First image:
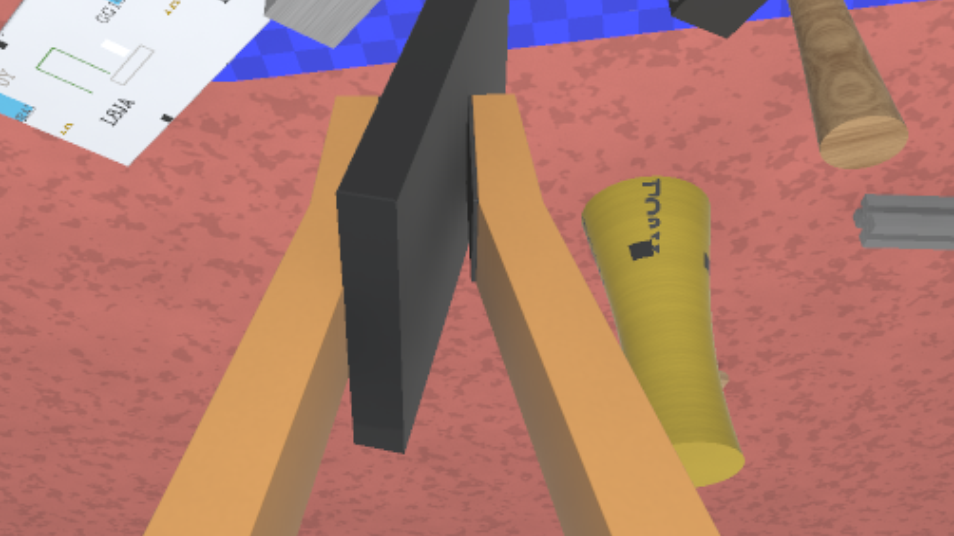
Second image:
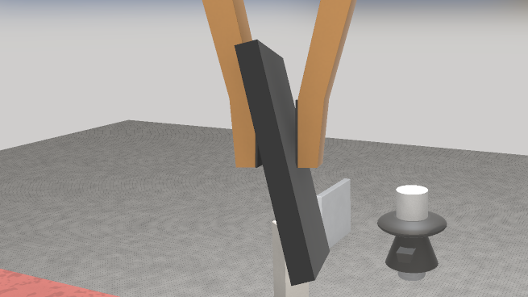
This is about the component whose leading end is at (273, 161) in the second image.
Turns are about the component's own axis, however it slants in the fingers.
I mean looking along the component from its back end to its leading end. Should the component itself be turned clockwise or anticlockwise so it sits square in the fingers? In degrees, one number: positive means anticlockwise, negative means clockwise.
+14
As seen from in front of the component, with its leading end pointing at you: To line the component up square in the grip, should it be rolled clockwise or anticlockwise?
clockwise
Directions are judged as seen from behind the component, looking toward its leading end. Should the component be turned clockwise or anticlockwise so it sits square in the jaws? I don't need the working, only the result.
anticlockwise
